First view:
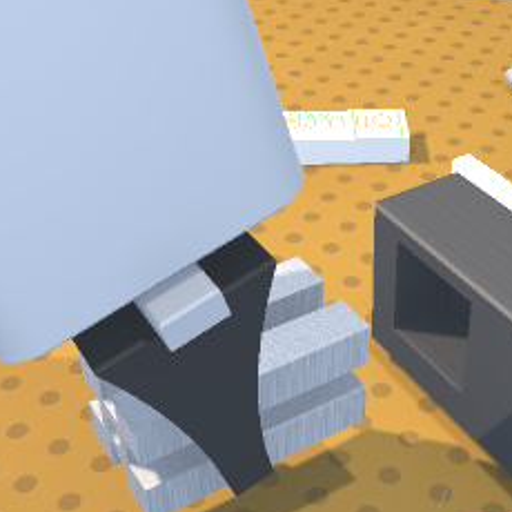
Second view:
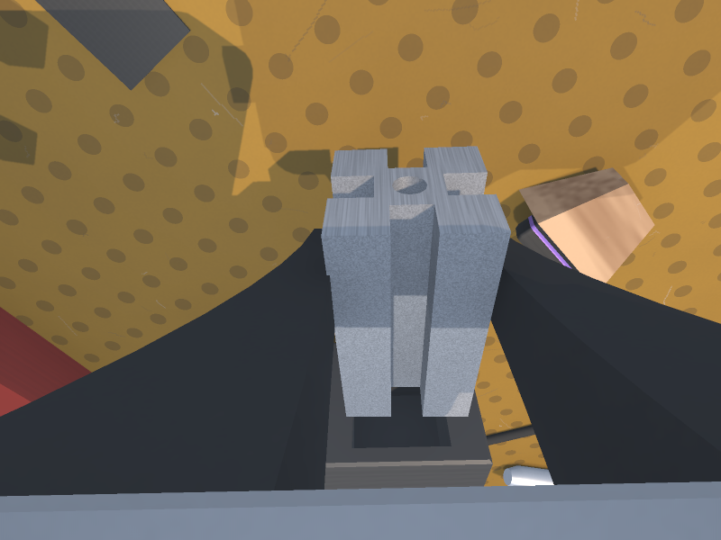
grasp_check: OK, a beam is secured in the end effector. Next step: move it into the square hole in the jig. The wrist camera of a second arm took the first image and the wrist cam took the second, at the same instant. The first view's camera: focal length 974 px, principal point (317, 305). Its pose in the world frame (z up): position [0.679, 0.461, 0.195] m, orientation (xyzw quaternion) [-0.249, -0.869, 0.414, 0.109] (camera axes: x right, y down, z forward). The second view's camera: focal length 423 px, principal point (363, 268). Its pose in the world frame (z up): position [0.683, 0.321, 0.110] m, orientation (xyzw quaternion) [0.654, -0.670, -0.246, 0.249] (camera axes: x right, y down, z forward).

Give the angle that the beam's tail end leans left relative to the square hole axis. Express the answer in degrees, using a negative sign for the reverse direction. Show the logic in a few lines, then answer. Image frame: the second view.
Tip at (403, 366)
50 mm back along its center line: (408, 214)
If it were straight, that would be at (414, 212)
The difference has a component of 6.0 px left
At about 5.13 px/mm, that's 6.0 / 5.13 = 1.2 mm
Its tail end leans asin(1.2 / 50) = 1° that way, so its tip points right
Final answer: 1
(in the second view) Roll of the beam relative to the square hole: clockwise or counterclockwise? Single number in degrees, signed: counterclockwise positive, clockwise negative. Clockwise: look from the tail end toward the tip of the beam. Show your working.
Across its tip, its midline runs from (349, 366) to (459, 365)
Matched to the square hole, that would run from (349, 368) to (458, 363)
So it's rolled about 2° clockwise
Final answer: -2
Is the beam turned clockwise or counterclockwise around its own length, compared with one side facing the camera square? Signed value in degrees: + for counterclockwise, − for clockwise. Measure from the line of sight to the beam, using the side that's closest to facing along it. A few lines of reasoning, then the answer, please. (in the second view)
Across its tip, its midline runs from (349, 366) to (459, 365)
Square to the camera, that would run from (349, 363) to (459, 369)
So it's rolled about 4° counterclockwise
Final answer: 4
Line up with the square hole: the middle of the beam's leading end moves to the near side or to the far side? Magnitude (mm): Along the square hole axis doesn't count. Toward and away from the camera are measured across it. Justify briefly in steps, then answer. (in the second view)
The second view: tip at (403, 366), square hole at (397, 402)
The first view: tip at (331, 338), square hole at (429, 317)
Let g be the gap along the axis, d the offset away from the second view's camera, and s the offset to the right in the second view
s ≈ 1.0 mm
In the second view it looks 9.7 mm out along the axis: 0.52 g + 0.85 d - 0.01 s = 9.7
In the first view it looks 23.5 mm out along the axis: 0.87 g + 0.4 d + 0.28 s = 23.5
Solving: g = 29.8 mm, d = -6.8 mm
Final answer: far side, 6.8 mm
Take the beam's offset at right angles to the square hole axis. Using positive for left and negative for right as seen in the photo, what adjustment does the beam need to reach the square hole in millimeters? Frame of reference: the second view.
+1.0 mm
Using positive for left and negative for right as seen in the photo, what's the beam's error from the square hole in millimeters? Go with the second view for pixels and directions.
-1.0 mm
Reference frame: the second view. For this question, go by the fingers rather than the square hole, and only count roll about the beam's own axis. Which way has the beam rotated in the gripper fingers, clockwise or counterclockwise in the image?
Clockwise
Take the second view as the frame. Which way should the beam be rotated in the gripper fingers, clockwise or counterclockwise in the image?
Counterclockwise
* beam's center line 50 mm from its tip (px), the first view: (141, 420)
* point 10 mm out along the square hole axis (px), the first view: (397, 330)
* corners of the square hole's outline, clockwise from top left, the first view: (397, 240), (471, 302), (461, 394), (393, 329)
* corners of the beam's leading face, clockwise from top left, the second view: (351, 324), (451, 323), (468, 416), (346, 416)
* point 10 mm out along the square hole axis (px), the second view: (399, 385)
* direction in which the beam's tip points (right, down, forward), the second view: [0.05, 0.75, 0.66]
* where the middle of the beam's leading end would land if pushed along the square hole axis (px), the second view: (399, 421)
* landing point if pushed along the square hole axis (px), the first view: (430, 296)
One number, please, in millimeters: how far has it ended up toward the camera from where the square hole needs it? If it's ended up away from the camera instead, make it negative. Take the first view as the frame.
+4.9 mm
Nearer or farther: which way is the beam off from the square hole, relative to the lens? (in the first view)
Nearer
